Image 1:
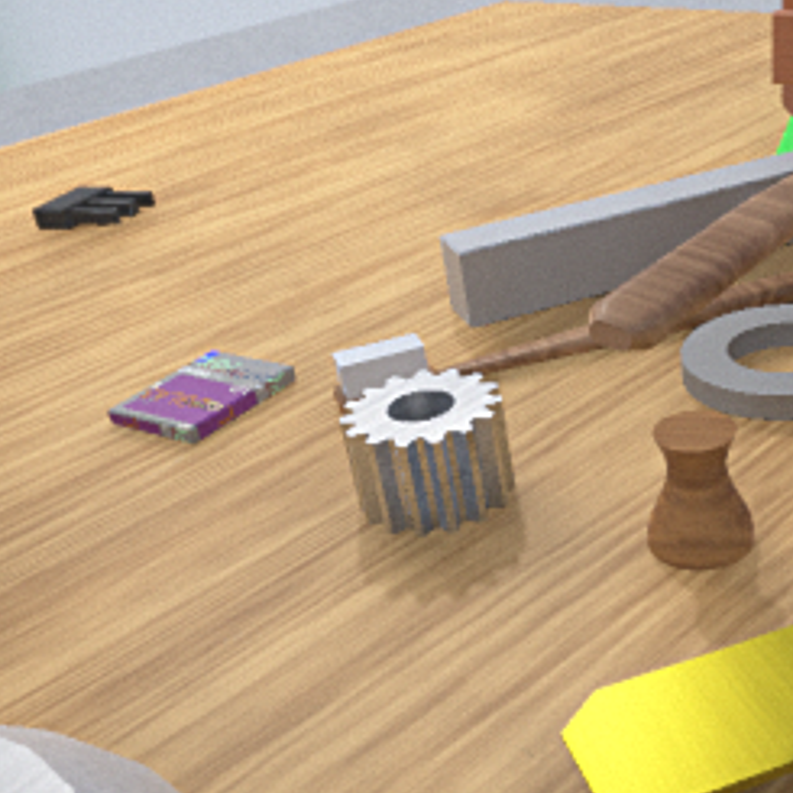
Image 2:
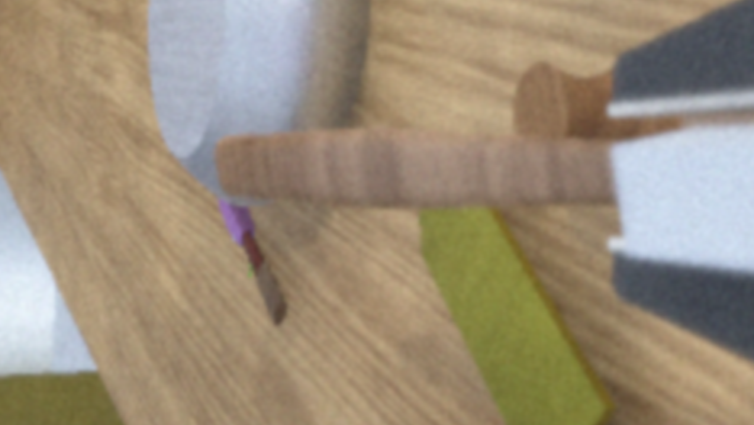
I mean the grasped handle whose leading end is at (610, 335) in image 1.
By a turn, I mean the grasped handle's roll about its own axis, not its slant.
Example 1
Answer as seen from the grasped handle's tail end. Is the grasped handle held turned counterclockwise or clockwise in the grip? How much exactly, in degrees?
Counterclockwise, 11°
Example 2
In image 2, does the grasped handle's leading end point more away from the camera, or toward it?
Away
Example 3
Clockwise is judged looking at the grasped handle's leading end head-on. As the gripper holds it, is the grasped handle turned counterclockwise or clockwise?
Clockwise
